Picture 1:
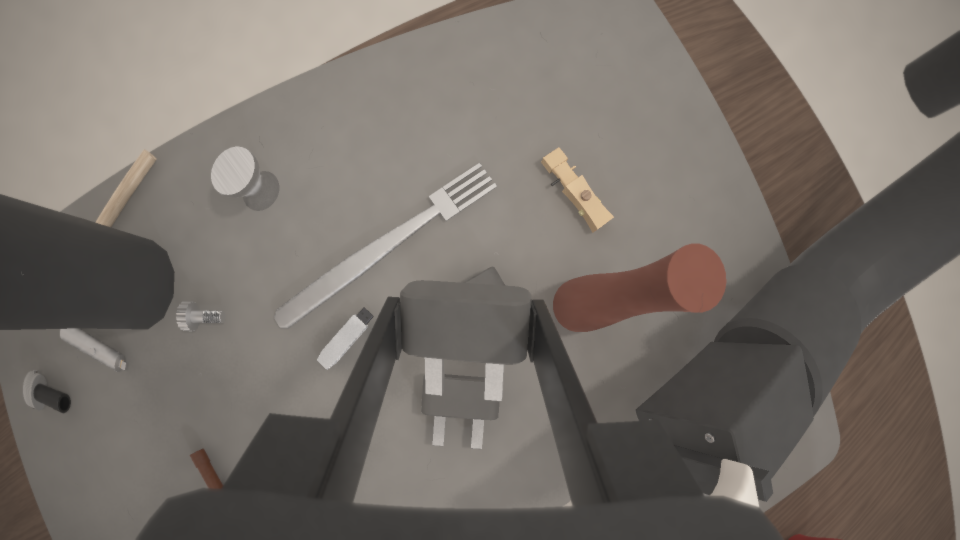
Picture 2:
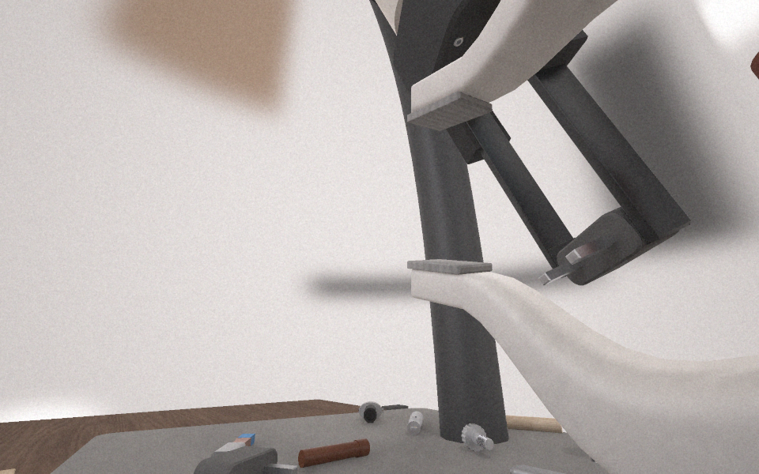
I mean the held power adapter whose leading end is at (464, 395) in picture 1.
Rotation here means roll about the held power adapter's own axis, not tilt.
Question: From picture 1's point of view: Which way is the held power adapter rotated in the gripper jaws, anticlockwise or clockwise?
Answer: Clockwise
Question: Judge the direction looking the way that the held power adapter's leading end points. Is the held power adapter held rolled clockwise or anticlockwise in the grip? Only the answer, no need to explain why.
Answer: Clockwise
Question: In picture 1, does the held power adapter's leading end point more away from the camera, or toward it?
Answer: Away
